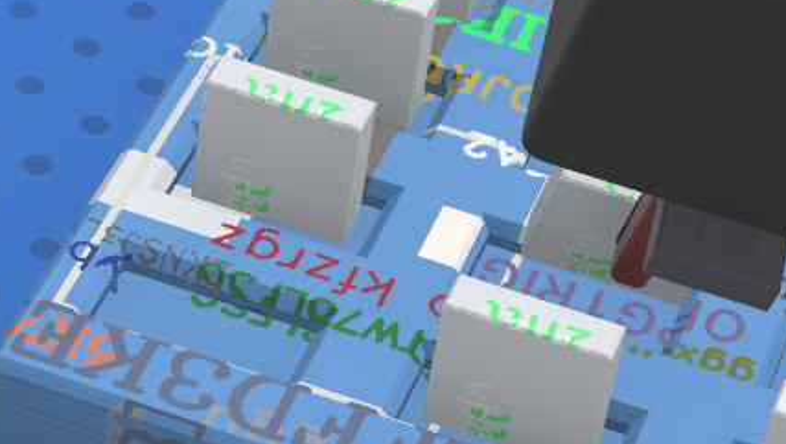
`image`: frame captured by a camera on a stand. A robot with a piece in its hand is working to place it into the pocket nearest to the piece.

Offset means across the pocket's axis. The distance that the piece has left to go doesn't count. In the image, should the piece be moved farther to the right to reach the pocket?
No
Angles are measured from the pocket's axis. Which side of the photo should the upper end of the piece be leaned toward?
The left.
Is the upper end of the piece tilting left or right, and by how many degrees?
Right, 9 degrees
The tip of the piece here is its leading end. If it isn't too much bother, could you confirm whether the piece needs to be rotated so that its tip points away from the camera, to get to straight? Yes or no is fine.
No
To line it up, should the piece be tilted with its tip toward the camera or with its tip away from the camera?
Tilt it 17° with its tip toward the camera.
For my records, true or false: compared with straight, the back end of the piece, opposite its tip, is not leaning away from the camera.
True
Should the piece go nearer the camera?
No
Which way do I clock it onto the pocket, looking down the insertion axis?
Clockwise
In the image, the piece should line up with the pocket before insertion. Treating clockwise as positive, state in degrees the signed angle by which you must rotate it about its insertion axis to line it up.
+9°
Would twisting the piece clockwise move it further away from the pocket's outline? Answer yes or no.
No
